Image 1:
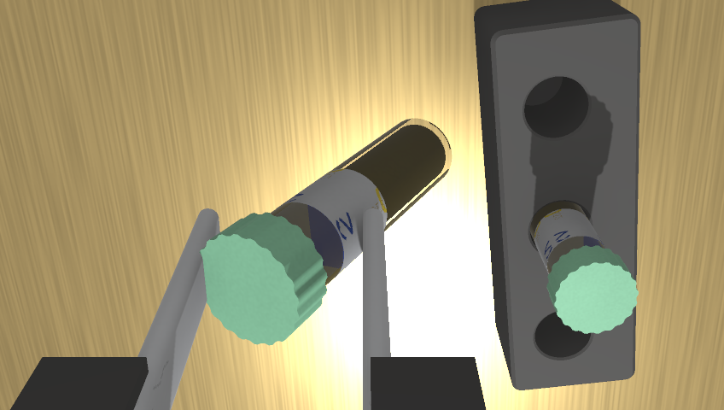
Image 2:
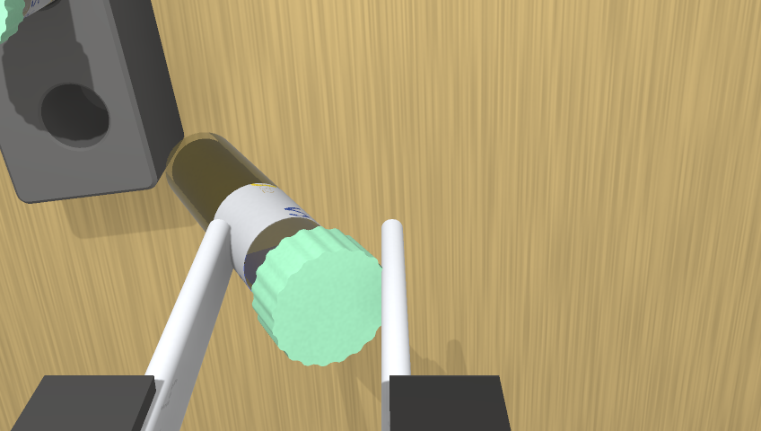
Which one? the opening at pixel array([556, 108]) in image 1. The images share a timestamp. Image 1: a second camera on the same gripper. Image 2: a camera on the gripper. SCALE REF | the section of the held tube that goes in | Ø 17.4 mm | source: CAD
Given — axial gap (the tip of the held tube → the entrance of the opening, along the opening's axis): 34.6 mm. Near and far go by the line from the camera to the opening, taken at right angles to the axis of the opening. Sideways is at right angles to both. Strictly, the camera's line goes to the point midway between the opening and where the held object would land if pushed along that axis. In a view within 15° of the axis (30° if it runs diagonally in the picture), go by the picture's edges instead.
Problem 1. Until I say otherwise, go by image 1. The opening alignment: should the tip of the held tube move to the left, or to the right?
right

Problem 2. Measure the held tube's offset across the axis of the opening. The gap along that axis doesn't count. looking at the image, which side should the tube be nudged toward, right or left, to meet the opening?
right

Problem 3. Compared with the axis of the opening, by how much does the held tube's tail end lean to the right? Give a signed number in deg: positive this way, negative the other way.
-25

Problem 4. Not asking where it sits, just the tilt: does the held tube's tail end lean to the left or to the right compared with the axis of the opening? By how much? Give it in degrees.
left, 25 degrees
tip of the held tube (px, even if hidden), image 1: [420, 150]
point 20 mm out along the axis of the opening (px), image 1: [574, 131]
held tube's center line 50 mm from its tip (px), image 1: [315, 235]
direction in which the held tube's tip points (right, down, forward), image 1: [0.47, -0.39, 0.79]
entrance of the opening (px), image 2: [74, 117]
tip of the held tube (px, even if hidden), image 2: [201, 166]
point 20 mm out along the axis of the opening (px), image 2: [47, 144]
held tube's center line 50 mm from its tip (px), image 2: [280, 252]
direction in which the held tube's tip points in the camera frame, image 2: [-0.47, -0.37, 0.80]
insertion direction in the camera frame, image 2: [0.00, -0.44, 0.90]
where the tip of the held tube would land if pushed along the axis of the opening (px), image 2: [225, 117]
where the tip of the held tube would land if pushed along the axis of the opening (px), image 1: [412, 108]

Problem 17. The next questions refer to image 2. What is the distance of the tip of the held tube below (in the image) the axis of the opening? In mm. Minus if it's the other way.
0.0

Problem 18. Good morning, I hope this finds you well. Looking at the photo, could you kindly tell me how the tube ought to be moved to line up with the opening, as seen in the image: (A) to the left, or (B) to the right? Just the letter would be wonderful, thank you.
A

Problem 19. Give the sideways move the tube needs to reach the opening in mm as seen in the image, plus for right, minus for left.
-41.4 mm
